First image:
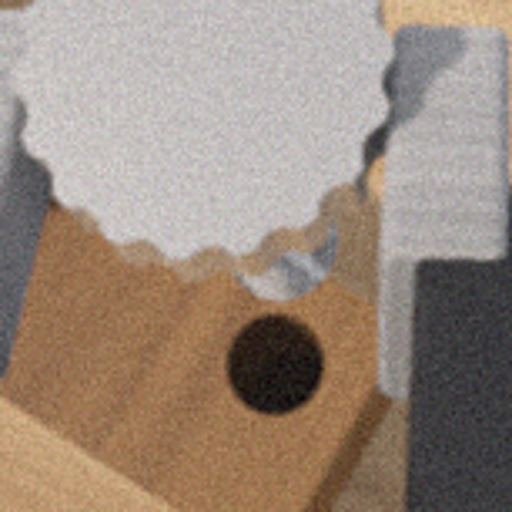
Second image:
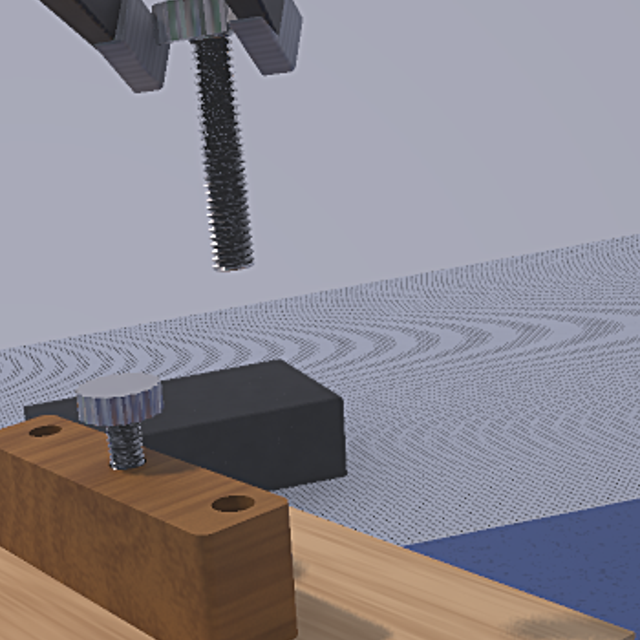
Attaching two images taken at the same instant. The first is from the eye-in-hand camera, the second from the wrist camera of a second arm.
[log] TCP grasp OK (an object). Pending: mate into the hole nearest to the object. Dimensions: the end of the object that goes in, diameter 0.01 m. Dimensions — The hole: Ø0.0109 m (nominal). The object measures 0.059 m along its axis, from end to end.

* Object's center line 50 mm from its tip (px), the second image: x=211, y=39
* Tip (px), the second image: x=233, y=267
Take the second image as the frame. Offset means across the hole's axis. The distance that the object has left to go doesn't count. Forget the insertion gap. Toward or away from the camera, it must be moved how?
Toward the camera
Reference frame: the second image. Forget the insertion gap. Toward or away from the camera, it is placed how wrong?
Too far away from the camera
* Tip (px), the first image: x=282, y=243
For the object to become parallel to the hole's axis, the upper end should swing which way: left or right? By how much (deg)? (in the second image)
Right, 1 deg
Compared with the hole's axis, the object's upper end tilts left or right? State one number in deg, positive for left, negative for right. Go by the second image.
1
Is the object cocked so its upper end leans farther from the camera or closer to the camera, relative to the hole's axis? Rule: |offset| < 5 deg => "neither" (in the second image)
neither
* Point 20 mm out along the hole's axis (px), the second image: x=226, y=428
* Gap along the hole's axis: 58.9 mm
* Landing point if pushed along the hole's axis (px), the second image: x=253, y=500
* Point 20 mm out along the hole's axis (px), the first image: x=262, y=338
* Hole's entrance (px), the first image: x=275, y=364
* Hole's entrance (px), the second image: x=233, y=503
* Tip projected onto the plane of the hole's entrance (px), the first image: x=315, y=338
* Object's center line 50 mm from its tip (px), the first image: x=218, y=99
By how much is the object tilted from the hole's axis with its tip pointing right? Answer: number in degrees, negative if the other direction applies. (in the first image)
1
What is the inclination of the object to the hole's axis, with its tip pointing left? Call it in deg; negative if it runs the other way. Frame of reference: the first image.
-1
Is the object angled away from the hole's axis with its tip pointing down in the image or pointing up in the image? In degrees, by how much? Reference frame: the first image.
Down, 1 deg
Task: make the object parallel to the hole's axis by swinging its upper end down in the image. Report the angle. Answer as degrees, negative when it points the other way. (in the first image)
1
